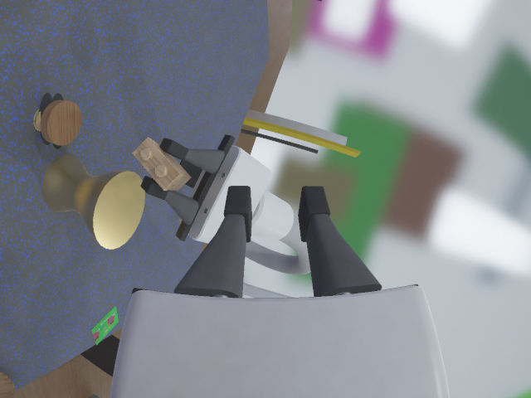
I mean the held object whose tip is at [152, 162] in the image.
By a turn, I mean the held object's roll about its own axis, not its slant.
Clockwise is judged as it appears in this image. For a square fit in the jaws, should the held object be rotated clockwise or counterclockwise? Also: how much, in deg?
Counterclockwise, 20 degrees
